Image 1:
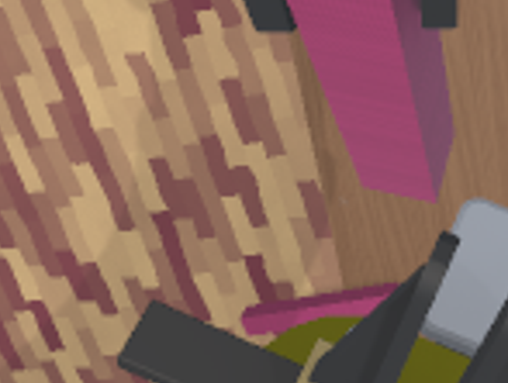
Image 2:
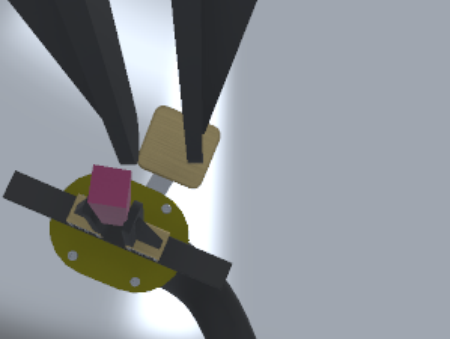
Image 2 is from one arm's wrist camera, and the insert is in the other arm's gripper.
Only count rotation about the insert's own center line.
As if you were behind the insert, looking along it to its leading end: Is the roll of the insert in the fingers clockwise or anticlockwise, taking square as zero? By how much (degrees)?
15° clockwise
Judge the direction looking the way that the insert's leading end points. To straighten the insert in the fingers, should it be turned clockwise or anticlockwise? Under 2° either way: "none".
anticlockwise
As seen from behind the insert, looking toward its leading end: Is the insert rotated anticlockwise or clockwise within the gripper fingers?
clockwise
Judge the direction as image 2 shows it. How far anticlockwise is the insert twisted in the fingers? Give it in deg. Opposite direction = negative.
+15
